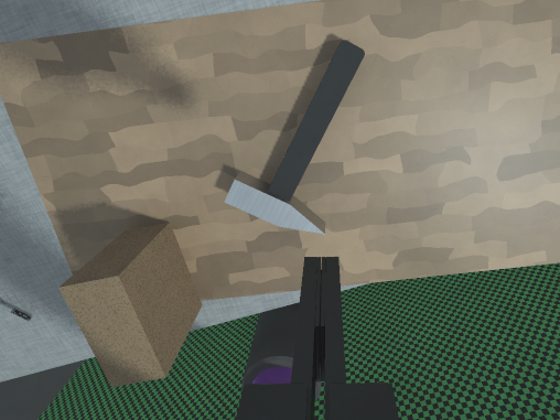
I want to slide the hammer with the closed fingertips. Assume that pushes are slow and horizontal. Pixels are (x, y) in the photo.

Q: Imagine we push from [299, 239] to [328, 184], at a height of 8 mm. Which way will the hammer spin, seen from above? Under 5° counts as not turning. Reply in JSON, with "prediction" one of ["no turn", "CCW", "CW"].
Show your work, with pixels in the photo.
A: In the photo, it goes mostly up.
The center of mass is at [274, 196].
The push's line passes right of the center of mass.
Pushing up, right of the center of mass, turns it counterclockwise.
Answer: {"prediction": "CCW"}
